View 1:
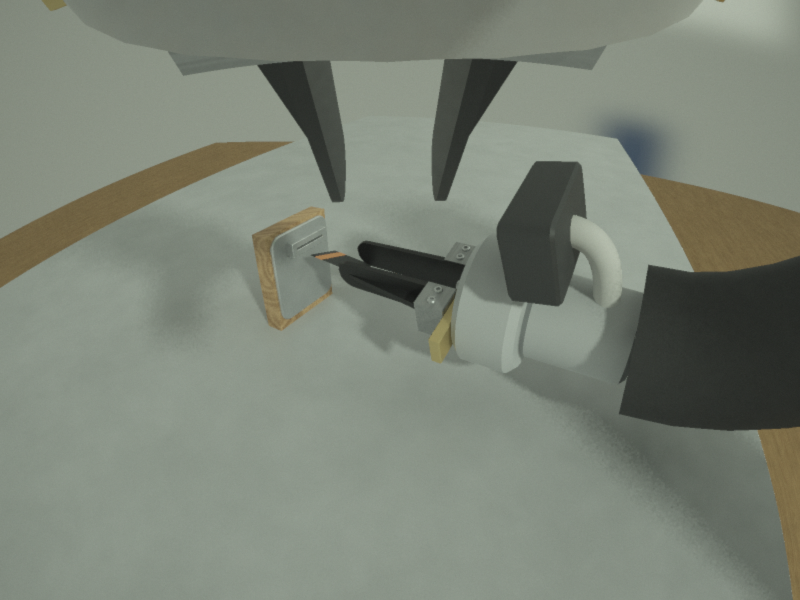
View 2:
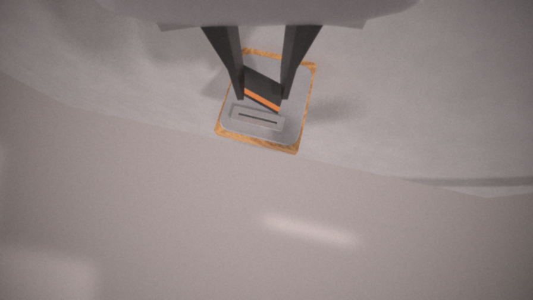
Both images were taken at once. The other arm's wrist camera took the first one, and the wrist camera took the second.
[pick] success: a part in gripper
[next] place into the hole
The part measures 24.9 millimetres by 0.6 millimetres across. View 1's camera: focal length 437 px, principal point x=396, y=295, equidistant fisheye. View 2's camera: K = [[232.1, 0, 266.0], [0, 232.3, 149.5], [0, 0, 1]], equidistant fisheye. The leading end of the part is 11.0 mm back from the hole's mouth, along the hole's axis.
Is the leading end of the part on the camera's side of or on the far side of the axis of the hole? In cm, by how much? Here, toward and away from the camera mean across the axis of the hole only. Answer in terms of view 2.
far side, 0.51 cm
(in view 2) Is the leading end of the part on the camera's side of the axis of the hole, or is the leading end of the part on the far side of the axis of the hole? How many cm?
far side, 0.51 cm
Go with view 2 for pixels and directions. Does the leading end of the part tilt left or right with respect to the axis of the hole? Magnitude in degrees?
left, 4°
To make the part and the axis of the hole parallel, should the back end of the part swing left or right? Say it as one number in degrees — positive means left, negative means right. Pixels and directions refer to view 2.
4
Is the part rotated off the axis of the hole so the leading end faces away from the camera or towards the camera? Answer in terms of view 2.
towards
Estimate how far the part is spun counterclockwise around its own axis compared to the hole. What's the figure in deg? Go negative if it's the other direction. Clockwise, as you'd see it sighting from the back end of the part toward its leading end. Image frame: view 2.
-16
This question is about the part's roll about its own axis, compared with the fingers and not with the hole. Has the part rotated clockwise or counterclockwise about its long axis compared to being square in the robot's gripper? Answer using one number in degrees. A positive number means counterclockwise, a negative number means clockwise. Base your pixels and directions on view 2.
-31
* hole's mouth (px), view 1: x=310, y=242
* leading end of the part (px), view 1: x=323, y=252
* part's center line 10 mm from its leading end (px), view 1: x=334, y=257
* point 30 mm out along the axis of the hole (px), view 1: x=345, y=250
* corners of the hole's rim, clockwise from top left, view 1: x=297, y=248, x=322, y=234, x=322, y=236, x=297, y=250
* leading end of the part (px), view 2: x=259, y=104
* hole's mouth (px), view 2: x=257, y=117
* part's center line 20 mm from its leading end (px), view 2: x=261, y=87
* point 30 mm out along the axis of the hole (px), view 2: x=256, y=99
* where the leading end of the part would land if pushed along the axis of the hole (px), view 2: x=260, y=110
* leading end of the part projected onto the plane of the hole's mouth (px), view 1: x=310, y=249
